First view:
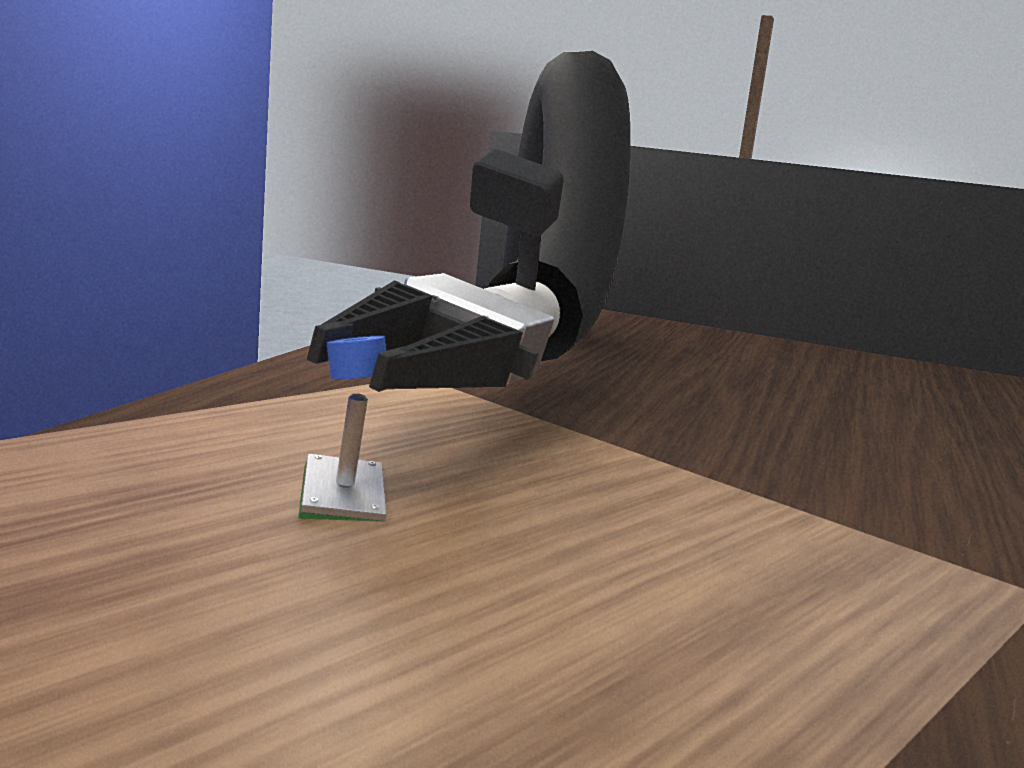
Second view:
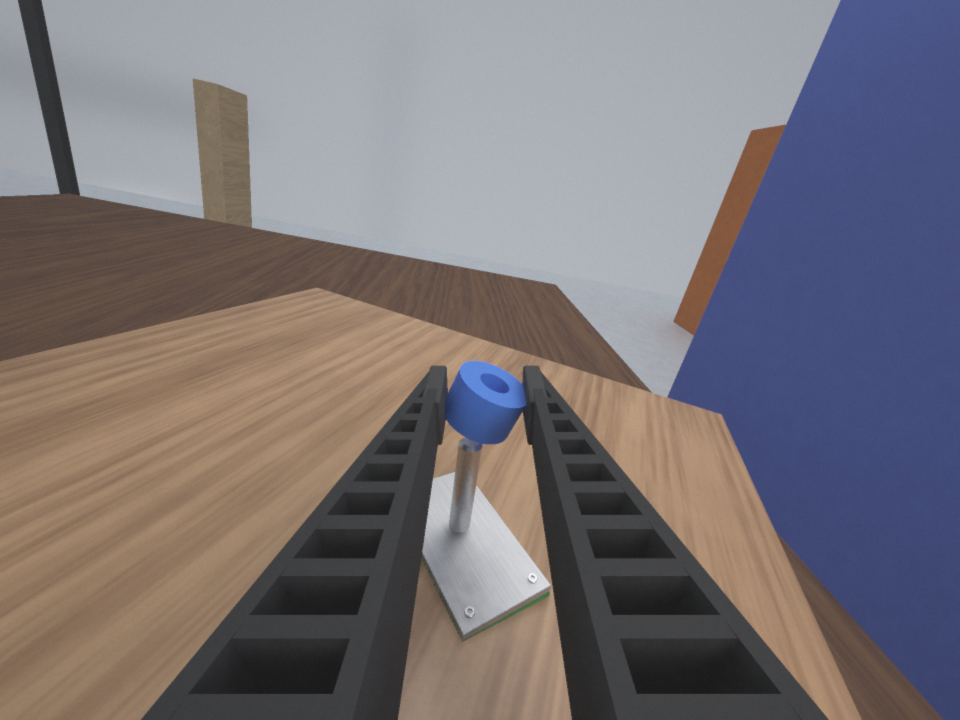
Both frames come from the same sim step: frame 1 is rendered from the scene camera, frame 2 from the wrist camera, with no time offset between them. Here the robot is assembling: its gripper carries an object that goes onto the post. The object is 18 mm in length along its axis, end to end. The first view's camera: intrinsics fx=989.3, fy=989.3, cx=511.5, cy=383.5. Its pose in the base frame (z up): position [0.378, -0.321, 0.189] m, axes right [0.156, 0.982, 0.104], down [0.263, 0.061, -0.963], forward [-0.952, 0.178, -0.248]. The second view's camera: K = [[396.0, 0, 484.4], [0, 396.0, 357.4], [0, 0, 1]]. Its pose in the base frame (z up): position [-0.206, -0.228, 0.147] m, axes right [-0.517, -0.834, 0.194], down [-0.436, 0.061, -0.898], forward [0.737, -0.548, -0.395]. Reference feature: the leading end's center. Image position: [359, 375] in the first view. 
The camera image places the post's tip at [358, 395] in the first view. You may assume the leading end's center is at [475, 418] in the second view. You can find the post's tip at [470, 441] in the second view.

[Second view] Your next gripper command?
Swing the object's rear end 17 degrees to the left, pivoting on its leading end. Move the object 0.9 mm toward the viewer. Then guide it straight on.
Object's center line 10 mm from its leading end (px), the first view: [357, 355]
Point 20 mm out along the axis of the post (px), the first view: [364, 356]
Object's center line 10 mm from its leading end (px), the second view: [486, 399]
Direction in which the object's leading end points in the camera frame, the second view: [-0.41, 0.81, 0.41]
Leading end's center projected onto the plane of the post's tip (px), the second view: [472, 440]
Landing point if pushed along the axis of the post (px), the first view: [356, 395]

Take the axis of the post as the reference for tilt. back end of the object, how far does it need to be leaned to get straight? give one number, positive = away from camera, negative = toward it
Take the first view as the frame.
-9°

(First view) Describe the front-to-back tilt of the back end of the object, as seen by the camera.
Leaning away from the camera
